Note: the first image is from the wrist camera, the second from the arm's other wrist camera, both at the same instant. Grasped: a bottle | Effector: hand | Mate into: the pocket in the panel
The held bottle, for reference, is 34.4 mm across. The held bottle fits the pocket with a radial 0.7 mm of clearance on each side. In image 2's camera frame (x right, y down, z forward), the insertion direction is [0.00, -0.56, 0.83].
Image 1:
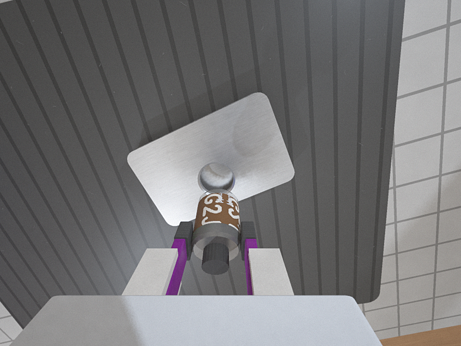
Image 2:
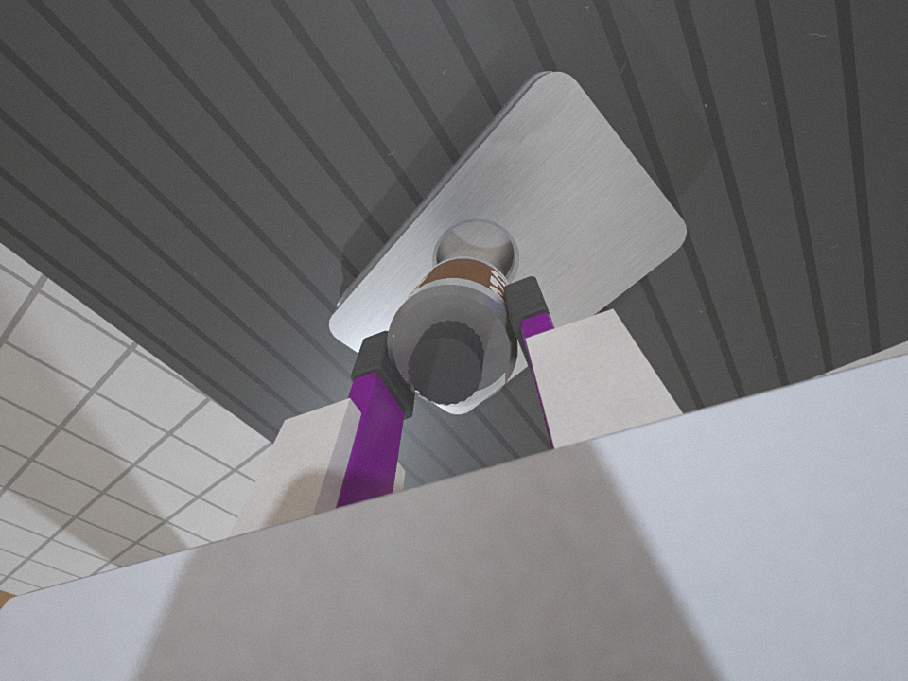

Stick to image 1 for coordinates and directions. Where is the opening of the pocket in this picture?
(216, 180)

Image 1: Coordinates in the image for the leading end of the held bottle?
(218, 202)

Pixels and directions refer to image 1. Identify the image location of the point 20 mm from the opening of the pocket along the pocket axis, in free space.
(215, 188)

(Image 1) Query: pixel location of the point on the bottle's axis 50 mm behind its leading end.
(215, 255)

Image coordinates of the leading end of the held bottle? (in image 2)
(465, 303)

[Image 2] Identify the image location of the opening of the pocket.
(475, 262)

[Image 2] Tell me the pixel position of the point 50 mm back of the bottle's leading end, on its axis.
(449, 357)

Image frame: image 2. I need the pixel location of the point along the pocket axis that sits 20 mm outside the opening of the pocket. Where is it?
(477, 282)

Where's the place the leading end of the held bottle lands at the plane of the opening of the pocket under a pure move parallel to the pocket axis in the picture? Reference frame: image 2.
(462, 258)

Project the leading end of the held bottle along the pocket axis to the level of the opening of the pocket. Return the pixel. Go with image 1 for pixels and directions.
(220, 183)

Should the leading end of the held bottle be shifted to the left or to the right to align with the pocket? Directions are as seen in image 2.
right

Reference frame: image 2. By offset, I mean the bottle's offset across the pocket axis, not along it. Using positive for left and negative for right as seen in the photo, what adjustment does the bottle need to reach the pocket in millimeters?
-5.5 mm

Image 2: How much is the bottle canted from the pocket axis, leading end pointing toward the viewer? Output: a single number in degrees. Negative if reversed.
-14

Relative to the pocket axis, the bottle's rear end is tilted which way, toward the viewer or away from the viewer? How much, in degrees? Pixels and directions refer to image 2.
toward, 14 degrees

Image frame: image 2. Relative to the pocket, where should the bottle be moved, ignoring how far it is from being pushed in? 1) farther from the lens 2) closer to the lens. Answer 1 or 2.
1

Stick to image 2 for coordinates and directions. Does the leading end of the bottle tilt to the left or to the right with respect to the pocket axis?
right

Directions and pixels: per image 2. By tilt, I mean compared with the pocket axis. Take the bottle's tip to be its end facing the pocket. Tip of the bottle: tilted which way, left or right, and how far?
5° to the right

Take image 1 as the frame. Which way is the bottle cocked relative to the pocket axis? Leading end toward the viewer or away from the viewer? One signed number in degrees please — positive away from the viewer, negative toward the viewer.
-14

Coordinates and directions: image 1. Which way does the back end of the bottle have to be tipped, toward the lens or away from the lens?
Toward the lens

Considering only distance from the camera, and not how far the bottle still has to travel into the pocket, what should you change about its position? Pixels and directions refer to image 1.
Move it closer to the camera

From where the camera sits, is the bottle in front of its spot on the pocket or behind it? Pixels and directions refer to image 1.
behind
